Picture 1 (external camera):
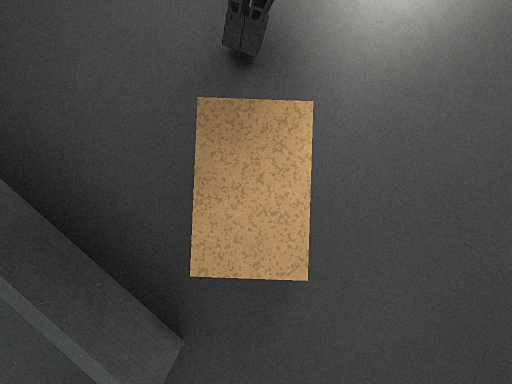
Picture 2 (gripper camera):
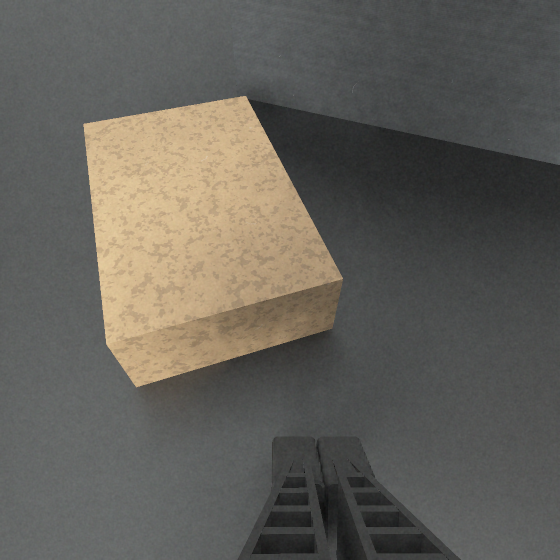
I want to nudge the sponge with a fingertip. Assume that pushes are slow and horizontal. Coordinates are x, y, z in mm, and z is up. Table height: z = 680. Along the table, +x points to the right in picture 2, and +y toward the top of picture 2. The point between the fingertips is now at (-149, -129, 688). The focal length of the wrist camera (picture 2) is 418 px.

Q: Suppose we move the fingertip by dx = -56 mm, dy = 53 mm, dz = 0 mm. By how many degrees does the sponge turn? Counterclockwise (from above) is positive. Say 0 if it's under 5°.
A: -27
